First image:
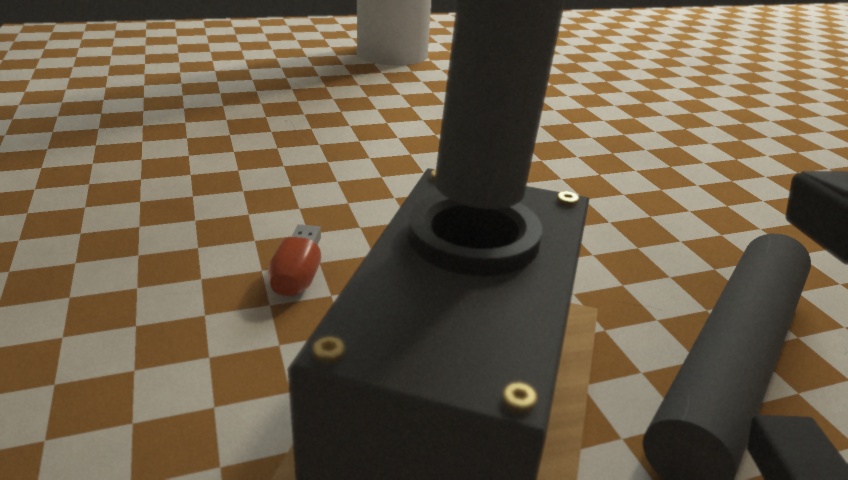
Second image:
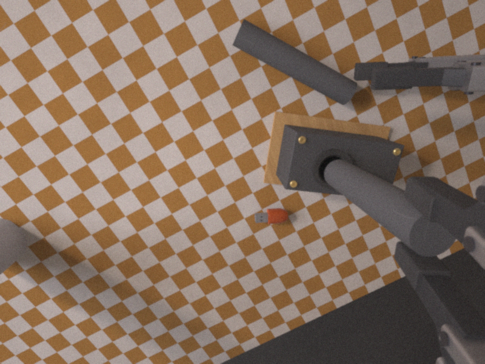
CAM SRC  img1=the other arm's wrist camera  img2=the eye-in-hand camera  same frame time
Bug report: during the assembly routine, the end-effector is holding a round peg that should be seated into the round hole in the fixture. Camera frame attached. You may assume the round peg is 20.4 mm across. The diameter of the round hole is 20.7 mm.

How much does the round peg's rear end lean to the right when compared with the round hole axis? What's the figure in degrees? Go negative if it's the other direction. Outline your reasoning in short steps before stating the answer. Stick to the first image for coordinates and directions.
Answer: Leading end at x=479, y=186
30 mm back along its center line: x=501, y=53
If it were straight, that would be at x=494, y=52
The difference has a component of 7.1 px to the right
At about 5.01 px/mm, that's 7.1 / 5.01 = 1.4 mm
Its rear end leans asin(1.4 / 30) = 3° that way, so its leading end points to the left
So: +3
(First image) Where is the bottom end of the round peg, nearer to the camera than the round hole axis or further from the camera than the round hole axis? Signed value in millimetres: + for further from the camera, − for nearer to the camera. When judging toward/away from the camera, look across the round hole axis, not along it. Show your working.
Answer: The first image: leading end at x=479, y=186, round hole at x=475, y=221
The second image: leading end at x=337, y=173, round hole at x=333, y=169
Let g be the gap along the axis, d the offset away from the first image's camera, and s the offset to the right in the first image
s ≈ 0.0 mm
In the first image it looks 8.0 mm out along the axis: 0.87 g + 0.5 d = 8.0
In the second image it looks 4.0 mm out along the axis: 0.44 g - 0.71 d - 0.56 s = 4.0
Solving: g = 9.2 mm, d = 0.0 mm
So: 0.0
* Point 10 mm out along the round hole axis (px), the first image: x=479, y=182
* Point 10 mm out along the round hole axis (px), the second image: x=338, y=173
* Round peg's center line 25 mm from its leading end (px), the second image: x=352, y=182
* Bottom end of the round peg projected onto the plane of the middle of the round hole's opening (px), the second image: x=333, y=169
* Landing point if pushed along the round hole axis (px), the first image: x=475, y=221
